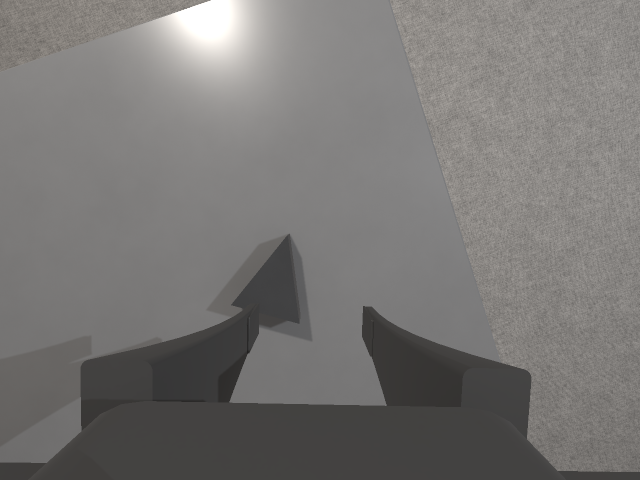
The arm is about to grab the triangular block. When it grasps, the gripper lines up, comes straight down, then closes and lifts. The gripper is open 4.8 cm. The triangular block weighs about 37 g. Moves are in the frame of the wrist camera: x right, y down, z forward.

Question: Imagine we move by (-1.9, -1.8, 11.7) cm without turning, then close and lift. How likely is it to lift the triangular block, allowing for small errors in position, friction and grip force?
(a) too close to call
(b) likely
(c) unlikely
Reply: c

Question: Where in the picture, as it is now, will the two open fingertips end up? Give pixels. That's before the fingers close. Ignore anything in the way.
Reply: (263, 261) and (320, 263)

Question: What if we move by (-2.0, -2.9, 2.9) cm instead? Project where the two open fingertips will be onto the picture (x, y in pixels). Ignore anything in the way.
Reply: (233, 252) and (319, 255)

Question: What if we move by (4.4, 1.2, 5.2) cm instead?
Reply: (345, 316) and (421, 318)

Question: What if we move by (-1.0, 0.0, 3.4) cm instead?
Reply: (253, 303) and (337, 305)

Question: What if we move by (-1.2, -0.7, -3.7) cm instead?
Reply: (202, 323) and (341, 327)
